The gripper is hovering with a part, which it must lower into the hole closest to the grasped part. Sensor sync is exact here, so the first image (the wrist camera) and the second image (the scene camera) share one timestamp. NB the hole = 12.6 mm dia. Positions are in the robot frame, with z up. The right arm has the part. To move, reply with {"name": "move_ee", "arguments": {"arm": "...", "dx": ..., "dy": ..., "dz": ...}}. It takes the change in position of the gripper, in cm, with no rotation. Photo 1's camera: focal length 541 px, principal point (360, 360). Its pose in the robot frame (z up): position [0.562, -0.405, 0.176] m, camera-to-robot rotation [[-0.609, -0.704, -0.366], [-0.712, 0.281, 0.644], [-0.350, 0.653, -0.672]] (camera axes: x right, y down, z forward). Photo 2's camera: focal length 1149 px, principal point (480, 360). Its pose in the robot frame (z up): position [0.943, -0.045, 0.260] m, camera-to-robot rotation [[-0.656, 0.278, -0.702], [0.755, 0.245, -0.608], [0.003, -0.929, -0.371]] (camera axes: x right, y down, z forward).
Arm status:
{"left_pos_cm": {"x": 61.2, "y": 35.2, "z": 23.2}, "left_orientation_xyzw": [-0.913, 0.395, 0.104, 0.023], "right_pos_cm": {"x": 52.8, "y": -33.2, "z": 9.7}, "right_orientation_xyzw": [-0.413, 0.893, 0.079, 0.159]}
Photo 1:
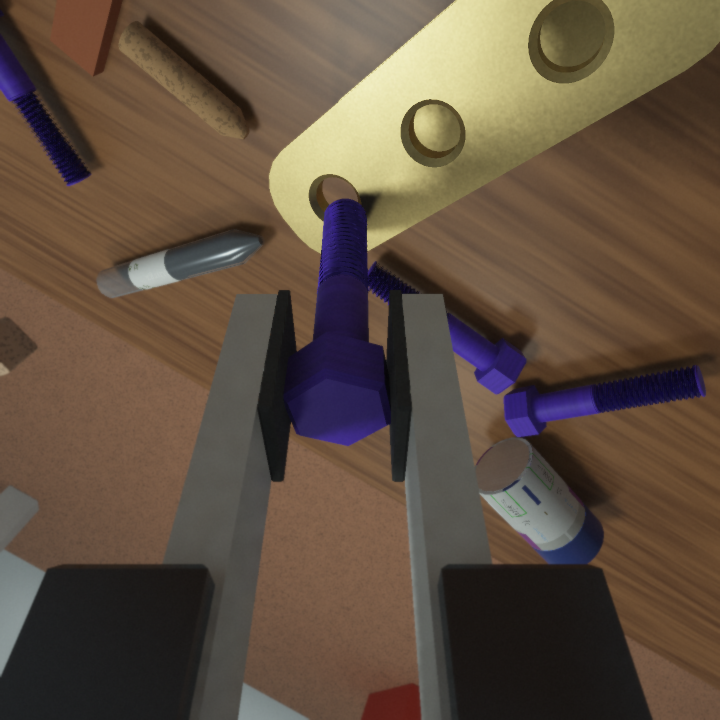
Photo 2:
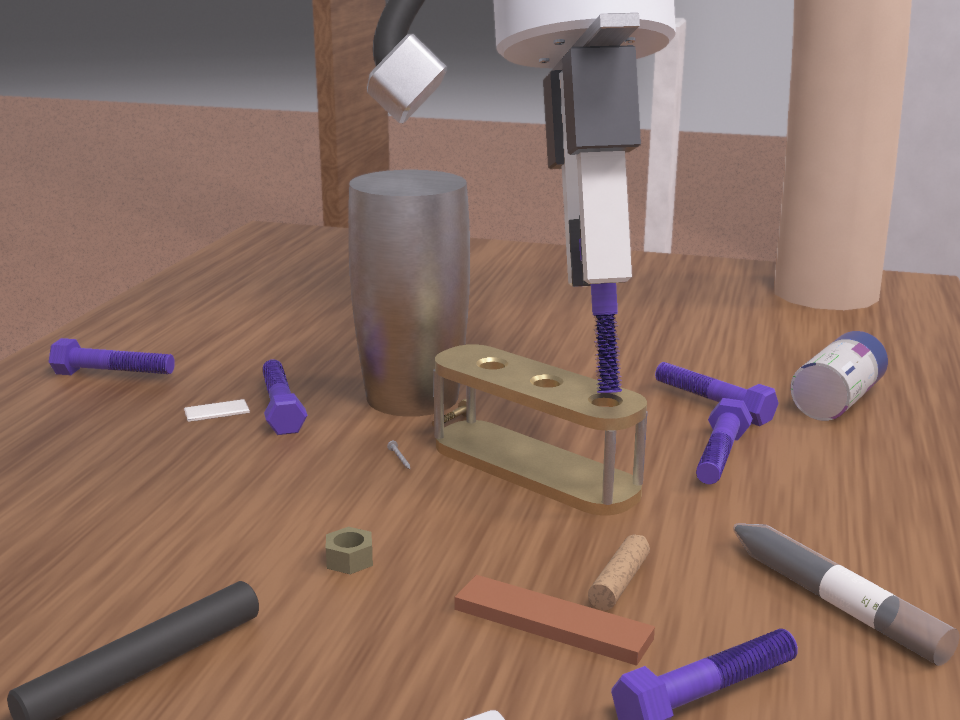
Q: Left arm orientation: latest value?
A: [-0.913, 0.395, 0.104, 0.023]
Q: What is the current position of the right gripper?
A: {"x": 52.8, "y": -33.2, "z": 9.7}
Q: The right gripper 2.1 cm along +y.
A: {"name": "move_ee", "arguments": {"arm": "right", "dx": 0.0, "dy": 2.1, "dz": 0.0}}
